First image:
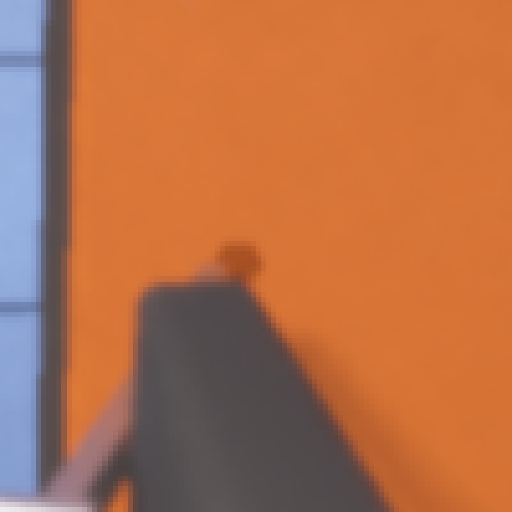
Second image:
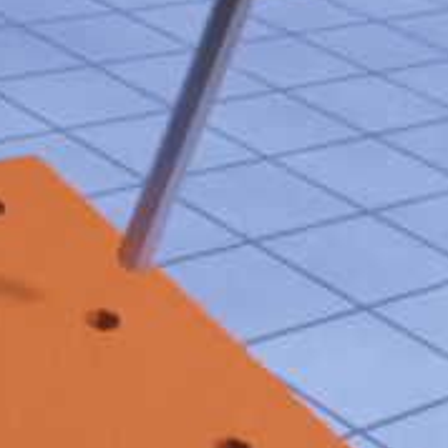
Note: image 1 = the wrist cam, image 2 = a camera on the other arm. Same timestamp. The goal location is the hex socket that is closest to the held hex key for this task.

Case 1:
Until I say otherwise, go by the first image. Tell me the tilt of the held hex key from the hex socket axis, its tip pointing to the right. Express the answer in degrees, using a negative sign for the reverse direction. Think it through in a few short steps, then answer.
Tip at (213, 284)
30 mm back along its center line: (136, 408)
If it were straight, that would be at (239, 405)
The difference has a component of 100.9 px to the left
At about 15.41 px/mm, that's 100.9 / 15.41 = 6.5 mm
Its back end leans asin(6.5 / 30) = 13° that way, so its tip points to the right
Answer: +13
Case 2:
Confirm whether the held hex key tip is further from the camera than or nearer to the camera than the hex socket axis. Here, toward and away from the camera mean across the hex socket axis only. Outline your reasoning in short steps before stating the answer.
The first image: tip at (213, 284), hex socket at (237, 265)
The second image: tip at (131, 264), hex socket at (101, 319)
Let g be the gap along the axis, d the offset away from the first image's camera, and s the offset to the right in the first image
s ≈ -2.4 mm
In the first image it looks 0.9 mm out along the axis: 0.26 g + 0.96 d + 0.03 s = 0.9
In the second image it looks 6.7 mm out along the axis: 0.83 g + 0.32 d - 0.46 s = 6.7
Solving: g = 7.1 mm, d = -0.9 mm
Answer: nearer
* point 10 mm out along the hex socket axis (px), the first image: (246, 297)
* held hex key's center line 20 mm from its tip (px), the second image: (193, 105)
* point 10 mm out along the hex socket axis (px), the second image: (115, 246)
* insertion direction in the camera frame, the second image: [-0.22, 0.80, 0.56]
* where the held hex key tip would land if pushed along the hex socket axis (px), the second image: (121, 316)
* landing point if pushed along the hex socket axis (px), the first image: (208, 262)
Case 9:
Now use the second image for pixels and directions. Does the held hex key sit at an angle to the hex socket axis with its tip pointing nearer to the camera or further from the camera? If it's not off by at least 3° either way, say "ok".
nearer
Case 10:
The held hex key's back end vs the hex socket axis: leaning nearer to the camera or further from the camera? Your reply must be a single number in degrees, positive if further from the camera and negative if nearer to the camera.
+9
